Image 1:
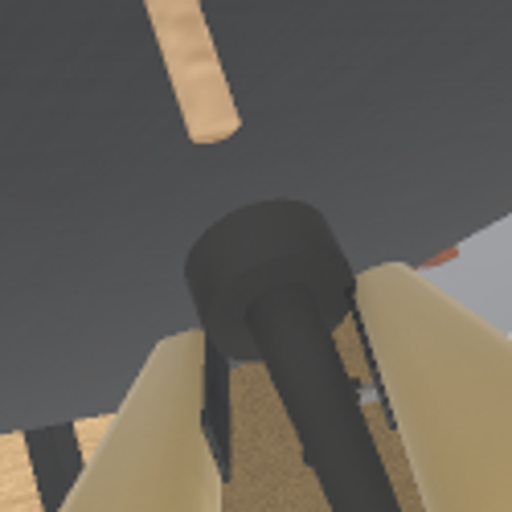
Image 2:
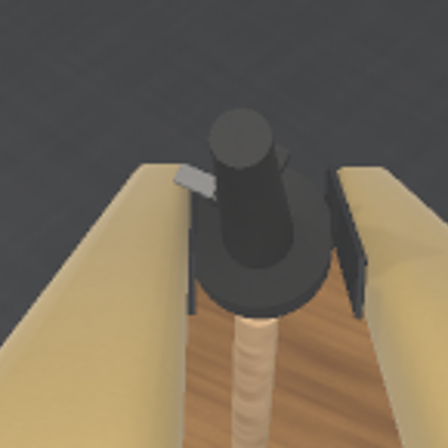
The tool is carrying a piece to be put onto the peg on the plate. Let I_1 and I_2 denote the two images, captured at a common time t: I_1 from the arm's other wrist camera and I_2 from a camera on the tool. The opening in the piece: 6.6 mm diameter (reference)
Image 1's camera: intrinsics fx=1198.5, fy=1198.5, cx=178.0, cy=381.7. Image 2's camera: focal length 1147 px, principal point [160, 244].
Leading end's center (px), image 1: [257, 255]
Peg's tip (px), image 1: [215, 130]
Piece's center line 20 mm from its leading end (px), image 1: [316, 392]
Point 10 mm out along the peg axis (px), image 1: [241, 205]
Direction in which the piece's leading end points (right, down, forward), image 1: [-0.26, -0.77, 0.59]
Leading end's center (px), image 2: [261, 250]
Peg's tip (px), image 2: [257, 307]
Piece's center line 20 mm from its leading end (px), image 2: [253, 207]
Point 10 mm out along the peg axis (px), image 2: [259, 266]
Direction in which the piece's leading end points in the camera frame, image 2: [0.13, 0.23, 0.97]
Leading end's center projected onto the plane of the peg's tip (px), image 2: [256, 322]
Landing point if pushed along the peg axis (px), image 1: [212, 122]
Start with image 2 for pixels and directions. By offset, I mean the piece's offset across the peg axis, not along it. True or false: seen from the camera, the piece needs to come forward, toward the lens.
False
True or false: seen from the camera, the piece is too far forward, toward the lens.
True
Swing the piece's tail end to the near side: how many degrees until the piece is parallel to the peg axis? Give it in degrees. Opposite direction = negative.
-22
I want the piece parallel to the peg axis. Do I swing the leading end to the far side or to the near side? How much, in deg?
22 degrees to the near side
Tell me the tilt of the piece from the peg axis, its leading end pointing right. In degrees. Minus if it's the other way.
3
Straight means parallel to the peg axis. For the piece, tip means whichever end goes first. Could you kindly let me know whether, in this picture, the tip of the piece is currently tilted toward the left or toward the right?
The tip is tilted toward the right.
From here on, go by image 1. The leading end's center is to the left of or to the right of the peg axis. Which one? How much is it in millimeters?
0.0 mm
